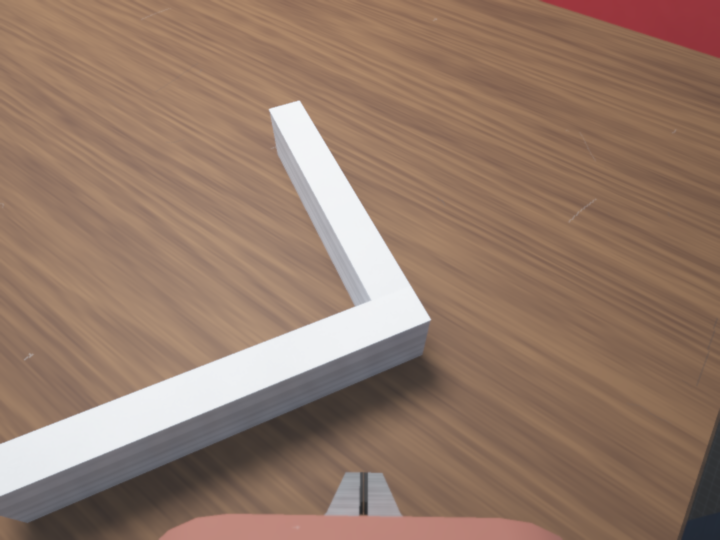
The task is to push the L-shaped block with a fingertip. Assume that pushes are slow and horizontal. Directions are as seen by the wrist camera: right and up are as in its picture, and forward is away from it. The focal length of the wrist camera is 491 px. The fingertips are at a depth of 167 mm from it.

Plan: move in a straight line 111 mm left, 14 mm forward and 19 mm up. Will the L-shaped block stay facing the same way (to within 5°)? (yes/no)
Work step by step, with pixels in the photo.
The push goes from (363, 478) to (62, 410).
In the photo, it goes mostly left.
The center of mass is at (281, 301). Projected to the push's height, it's at (278, 289).
The push's line passes below the center of mass.
Pushing left, below the center of mass, turns it clockwise.
Answer: no

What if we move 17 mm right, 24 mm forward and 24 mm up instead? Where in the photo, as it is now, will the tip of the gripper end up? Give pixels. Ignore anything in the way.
(407, 389)

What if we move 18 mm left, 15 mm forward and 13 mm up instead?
(315, 424)

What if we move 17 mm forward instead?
(363, 457)

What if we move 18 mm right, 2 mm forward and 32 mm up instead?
(415, 381)

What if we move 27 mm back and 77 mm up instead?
(364, 247)
